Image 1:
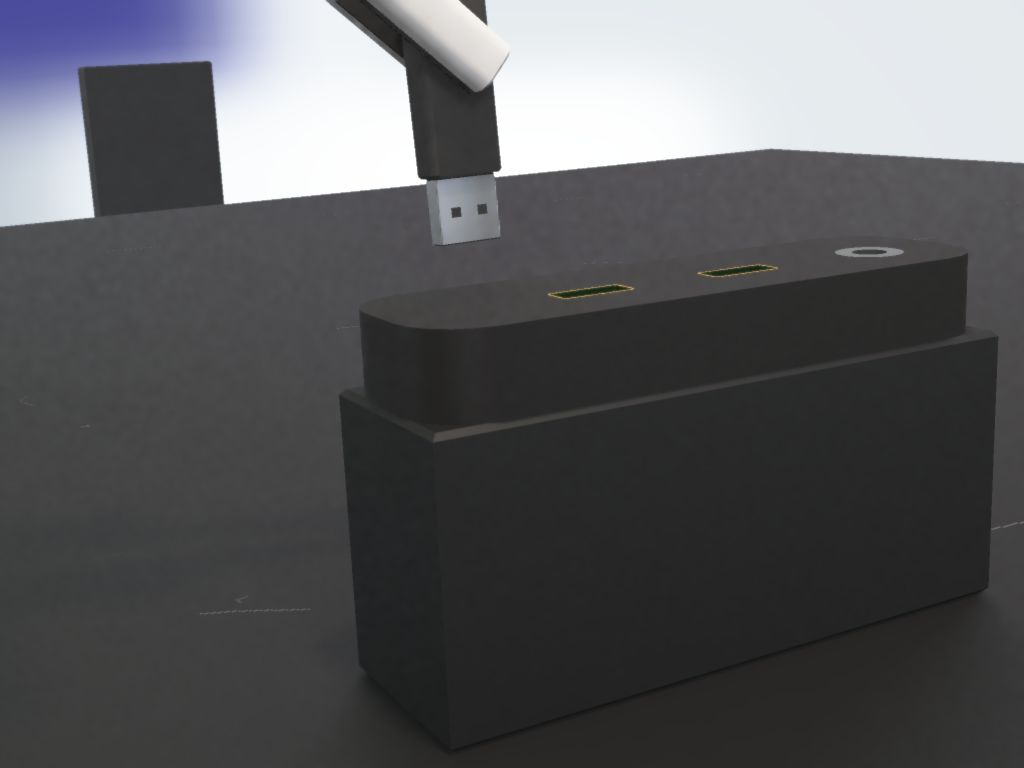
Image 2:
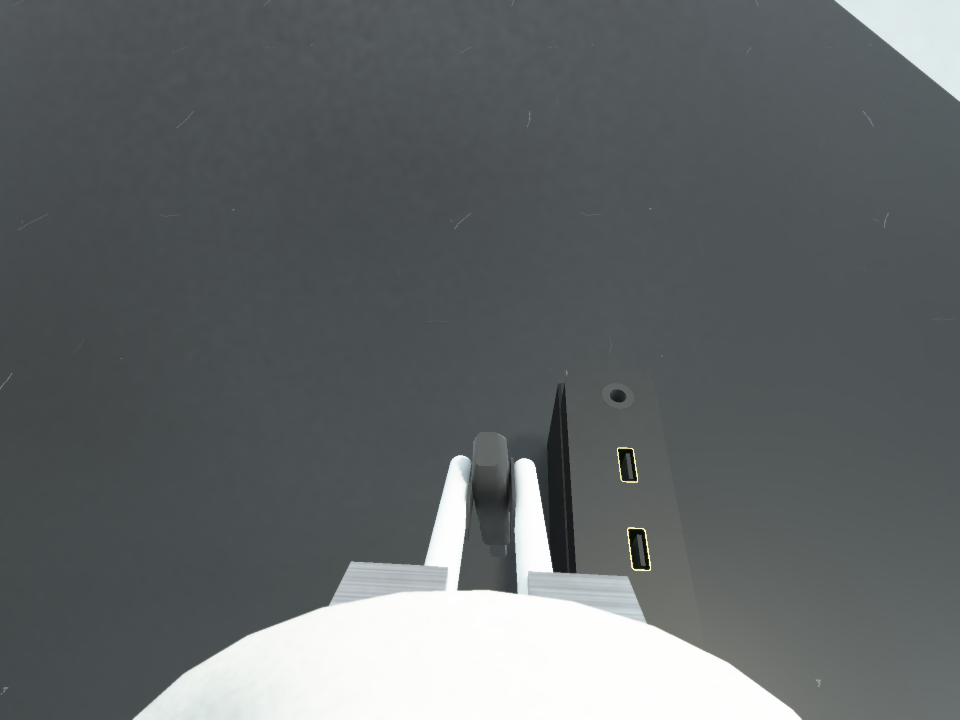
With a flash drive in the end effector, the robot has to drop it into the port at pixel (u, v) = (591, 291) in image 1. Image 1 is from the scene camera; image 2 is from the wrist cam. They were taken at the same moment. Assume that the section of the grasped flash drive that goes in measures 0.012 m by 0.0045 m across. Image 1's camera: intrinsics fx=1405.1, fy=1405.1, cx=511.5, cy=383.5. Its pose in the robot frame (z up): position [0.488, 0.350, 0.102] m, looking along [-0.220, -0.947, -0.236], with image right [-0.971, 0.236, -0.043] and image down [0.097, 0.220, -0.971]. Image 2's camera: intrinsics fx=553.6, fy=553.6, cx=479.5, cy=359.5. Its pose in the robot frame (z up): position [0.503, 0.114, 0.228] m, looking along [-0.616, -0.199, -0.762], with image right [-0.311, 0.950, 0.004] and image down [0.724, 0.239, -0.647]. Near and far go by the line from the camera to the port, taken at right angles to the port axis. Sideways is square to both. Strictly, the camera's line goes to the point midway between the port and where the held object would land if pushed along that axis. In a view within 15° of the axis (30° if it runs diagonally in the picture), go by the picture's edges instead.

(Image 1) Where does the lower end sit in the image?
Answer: [467, 241]
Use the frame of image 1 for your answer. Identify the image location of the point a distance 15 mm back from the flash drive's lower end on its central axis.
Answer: [458, 159]
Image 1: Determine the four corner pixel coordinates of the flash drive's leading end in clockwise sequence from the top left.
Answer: [432, 245], [490, 237], [501, 238], [442, 246]
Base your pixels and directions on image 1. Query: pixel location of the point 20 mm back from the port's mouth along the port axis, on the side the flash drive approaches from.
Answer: [587, 163]
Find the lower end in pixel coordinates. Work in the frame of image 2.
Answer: [499, 537]
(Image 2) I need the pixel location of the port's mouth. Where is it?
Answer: [638, 548]
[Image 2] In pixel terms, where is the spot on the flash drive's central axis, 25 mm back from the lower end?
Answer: [494, 500]
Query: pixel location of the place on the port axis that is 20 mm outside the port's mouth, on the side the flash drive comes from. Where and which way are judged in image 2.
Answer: [654, 520]
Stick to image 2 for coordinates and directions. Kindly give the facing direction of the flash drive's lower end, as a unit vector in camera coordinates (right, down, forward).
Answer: [0.08, 0.63, 0.77]
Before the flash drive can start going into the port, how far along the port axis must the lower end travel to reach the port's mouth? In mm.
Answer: 3.6 mm
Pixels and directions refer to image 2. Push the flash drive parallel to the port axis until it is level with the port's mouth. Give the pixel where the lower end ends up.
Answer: [499, 541]
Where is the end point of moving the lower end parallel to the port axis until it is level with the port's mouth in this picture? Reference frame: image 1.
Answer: [468, 261]
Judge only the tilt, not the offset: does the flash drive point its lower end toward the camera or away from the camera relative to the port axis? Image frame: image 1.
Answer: toward
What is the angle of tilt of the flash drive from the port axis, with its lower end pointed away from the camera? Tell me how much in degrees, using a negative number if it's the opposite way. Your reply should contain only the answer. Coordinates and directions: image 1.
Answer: -3.6
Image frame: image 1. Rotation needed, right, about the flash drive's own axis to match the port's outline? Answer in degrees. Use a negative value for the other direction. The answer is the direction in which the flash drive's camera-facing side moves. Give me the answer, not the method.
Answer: 0.0
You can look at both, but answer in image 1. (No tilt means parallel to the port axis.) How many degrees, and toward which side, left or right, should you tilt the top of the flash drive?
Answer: 3.2 degrees, right
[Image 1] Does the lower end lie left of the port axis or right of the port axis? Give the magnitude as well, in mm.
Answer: 20.6 mm left
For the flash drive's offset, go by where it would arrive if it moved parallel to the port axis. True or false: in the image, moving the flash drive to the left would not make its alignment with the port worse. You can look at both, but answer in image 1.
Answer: False
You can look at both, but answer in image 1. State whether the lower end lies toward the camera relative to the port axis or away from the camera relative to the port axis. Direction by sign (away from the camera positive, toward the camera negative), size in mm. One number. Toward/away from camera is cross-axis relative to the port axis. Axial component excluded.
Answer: 37.1
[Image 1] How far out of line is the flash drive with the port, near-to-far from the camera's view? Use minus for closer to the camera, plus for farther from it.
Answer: +37.1 mm
